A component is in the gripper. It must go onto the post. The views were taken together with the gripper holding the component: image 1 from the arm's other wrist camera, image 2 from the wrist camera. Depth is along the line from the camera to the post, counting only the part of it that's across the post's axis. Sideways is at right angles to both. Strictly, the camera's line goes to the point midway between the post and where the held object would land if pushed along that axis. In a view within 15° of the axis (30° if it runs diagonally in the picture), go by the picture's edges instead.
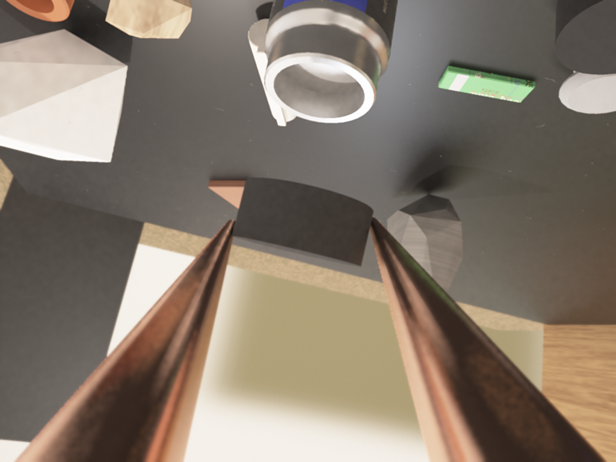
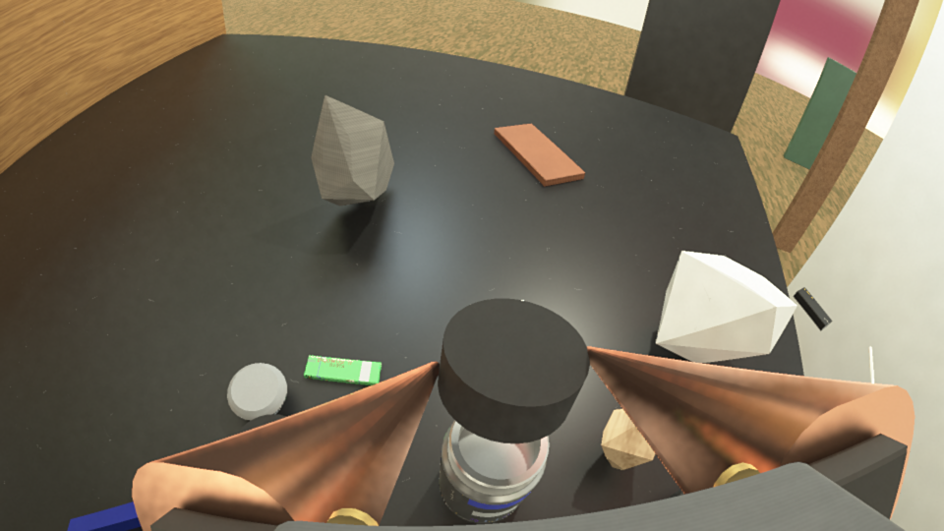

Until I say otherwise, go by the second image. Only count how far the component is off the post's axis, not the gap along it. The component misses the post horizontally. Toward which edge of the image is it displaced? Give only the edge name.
left
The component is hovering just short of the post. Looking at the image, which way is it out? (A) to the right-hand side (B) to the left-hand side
B
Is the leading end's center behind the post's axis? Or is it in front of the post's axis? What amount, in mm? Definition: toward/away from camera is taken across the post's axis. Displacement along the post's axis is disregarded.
3.4 mm behind
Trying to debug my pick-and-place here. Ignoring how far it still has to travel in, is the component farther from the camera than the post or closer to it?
Farther
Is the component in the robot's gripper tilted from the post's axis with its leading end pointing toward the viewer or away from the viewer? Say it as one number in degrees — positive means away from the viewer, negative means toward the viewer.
-12
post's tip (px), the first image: (318, 93)
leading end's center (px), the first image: (309, 197)
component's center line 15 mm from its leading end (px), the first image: (299, 237)
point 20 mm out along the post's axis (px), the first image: (309, 140)
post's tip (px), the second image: (500, 440)
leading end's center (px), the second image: (505, 386)
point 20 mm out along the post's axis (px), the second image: (507, 421)
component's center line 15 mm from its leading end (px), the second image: (514, 357)
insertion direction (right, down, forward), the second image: [-0.09, 0.69, 0.72]
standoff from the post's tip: 39.8 mm
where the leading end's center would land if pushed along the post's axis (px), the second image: (491, 429)
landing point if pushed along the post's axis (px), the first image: (326, 102)
